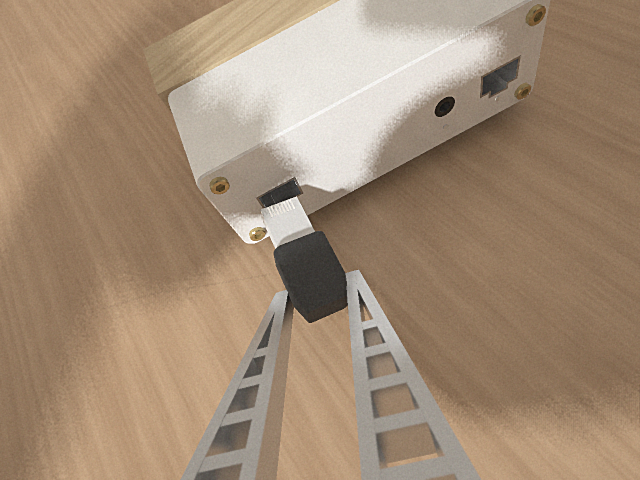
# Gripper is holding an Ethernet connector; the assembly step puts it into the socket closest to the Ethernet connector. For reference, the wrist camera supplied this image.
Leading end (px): [279, 208]
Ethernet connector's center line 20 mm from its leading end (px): [305, 262]
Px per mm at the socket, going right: 3.1
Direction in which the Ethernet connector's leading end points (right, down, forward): [-0.42, -0.80, 0.43]
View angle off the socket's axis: 48°
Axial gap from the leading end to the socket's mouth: 6.8 mm
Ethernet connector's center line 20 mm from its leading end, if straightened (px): [303, 258]
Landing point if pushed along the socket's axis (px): [272, 193]
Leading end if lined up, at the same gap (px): [287, 210]
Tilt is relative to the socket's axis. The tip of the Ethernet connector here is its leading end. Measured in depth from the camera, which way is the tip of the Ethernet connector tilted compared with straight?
Toward the camera
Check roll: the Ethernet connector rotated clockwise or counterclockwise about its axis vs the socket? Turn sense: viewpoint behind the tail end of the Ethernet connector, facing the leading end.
Clockwise
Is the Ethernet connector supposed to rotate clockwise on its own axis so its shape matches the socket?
No
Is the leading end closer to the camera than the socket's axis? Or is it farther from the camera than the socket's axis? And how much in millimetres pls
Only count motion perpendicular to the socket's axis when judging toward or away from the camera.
2.4 mm closer
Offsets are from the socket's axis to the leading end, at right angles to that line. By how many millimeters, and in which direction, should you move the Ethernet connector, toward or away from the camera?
2.4 mm away from the camera
